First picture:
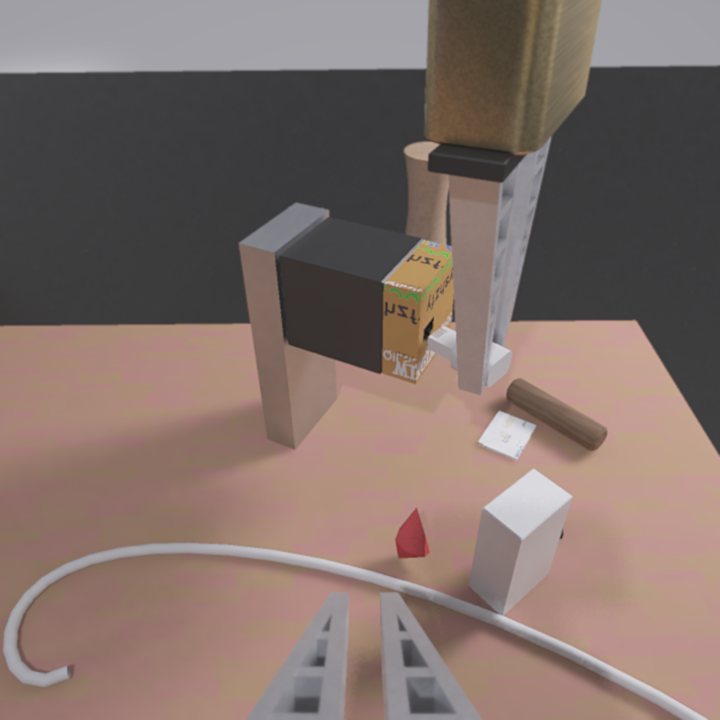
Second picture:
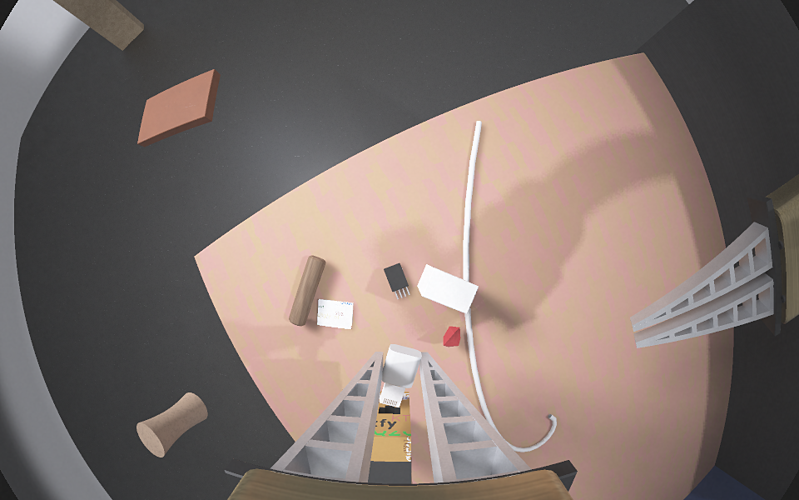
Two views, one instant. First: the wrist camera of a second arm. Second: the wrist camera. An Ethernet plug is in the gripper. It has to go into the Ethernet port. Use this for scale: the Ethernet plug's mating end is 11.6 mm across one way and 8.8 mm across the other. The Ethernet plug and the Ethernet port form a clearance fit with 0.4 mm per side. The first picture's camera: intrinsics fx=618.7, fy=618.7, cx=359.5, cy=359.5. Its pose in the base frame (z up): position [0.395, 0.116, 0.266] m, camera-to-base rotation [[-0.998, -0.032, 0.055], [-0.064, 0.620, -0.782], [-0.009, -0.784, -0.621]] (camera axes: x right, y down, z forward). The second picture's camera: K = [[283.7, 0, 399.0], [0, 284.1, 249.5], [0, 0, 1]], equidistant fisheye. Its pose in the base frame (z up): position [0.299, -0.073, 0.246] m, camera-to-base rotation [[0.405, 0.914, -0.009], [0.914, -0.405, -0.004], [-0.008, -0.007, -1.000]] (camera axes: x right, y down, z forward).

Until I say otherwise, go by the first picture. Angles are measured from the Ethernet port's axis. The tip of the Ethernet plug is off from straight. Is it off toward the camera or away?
away
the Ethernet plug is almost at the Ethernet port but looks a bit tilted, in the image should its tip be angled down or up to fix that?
its tip should be angled down.
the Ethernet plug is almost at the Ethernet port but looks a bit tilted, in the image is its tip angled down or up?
its tip is angled up.
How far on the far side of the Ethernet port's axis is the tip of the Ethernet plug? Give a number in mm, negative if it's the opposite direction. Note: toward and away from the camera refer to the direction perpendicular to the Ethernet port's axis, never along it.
2.2
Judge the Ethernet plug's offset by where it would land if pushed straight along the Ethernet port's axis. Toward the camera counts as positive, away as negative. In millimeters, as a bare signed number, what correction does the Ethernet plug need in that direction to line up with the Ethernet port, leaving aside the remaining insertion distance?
2.2
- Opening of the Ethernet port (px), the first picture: (428, 329)
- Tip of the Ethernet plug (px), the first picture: (435, 337)
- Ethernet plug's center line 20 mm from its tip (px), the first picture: (471, 355)
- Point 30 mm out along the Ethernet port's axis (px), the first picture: (491, 347)
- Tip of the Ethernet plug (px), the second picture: (389, 402)
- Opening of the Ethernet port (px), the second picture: (389, 410)
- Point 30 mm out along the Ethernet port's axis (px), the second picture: (388, 364)
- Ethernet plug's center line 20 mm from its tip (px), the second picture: (398, 373)
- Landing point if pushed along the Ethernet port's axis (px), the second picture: (389, 407)
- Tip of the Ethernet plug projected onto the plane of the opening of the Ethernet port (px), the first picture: (428, 335)
